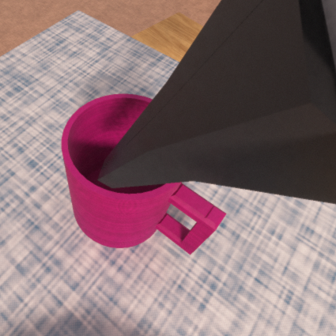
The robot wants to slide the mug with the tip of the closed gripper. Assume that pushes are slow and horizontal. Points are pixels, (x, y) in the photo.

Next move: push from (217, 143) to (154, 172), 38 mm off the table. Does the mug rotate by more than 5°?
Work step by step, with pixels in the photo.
In the photo, it goes mostly left.
The center of mass is at (128, 186).
The push's line passes through the center of mass.
Pushing left, through the center of mass, slides it with almost no turn.
Answer: No.
